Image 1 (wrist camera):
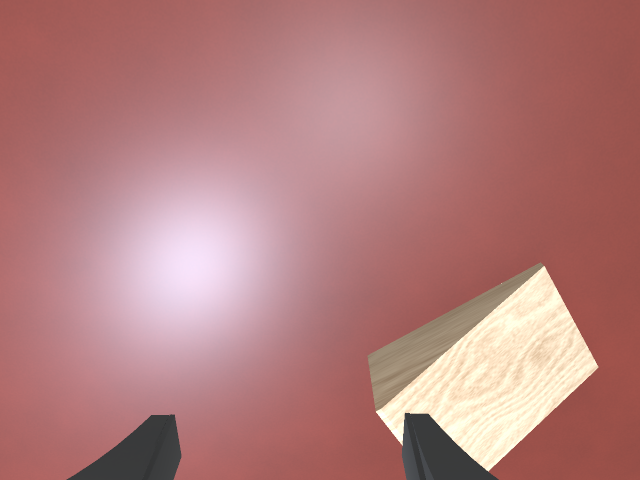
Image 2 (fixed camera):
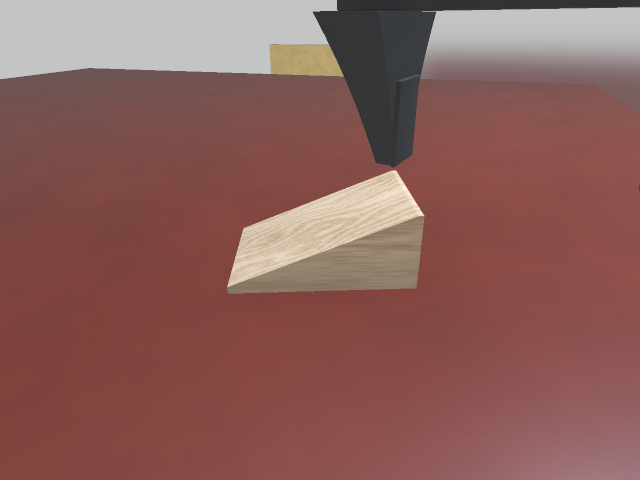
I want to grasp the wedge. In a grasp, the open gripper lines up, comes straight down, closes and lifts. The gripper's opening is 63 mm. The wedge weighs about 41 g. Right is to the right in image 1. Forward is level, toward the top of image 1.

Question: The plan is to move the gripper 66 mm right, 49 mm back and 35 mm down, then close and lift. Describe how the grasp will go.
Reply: It slips out as the fingers close.
